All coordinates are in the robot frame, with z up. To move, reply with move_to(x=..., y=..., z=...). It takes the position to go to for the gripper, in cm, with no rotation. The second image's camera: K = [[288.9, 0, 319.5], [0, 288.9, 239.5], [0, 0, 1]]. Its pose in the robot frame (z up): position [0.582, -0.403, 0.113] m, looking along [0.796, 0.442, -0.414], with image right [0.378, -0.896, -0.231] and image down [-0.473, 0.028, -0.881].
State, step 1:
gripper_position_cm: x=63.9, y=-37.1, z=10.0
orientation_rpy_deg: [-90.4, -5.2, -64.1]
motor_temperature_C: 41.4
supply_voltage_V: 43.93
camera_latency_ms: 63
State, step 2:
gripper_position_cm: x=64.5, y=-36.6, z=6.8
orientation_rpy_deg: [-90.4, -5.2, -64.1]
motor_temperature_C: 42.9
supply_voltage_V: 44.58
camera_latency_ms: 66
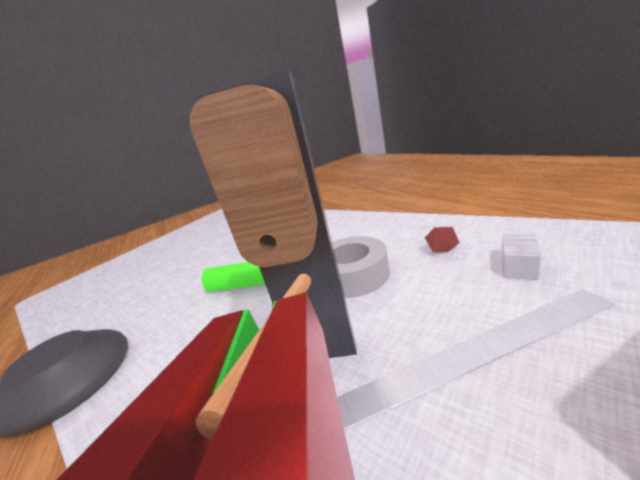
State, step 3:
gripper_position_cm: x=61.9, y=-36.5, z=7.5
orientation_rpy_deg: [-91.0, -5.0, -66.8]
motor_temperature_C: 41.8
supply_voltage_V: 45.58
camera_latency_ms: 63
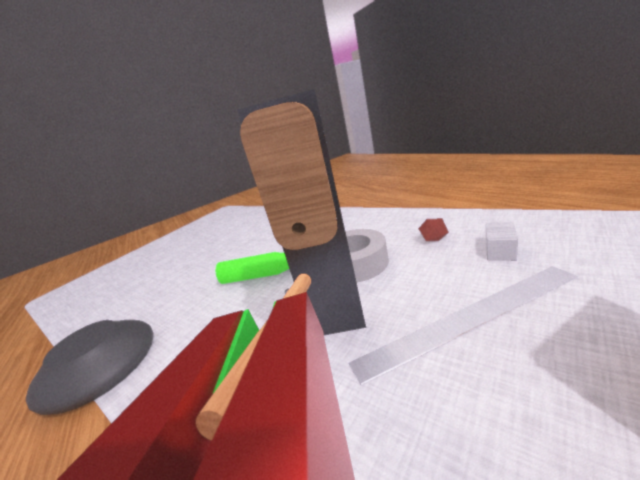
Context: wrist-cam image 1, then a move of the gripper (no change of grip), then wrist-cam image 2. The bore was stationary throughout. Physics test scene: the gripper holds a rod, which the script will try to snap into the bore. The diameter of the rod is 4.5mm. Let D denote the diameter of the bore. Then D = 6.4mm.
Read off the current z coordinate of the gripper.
7.5 cm
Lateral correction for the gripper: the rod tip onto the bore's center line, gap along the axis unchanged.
move_to(x=61.7, y=-36.1, z=7.5)
